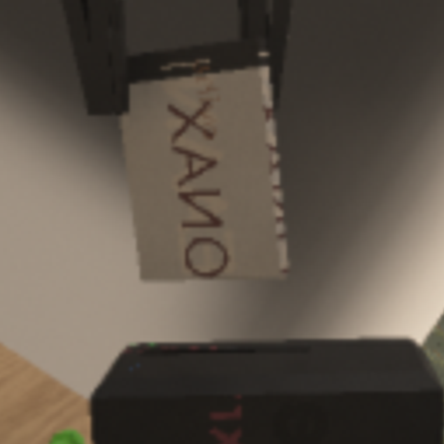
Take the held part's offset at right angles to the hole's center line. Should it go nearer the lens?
No
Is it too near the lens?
Yes
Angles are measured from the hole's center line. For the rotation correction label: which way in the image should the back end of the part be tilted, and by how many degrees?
Right, 4°
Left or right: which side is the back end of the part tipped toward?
Left
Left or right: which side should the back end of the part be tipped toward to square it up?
Right
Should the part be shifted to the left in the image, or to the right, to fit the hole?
It should be shifted to the right.
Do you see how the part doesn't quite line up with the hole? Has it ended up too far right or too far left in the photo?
It's ended up too far left.
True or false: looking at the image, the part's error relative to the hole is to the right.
False
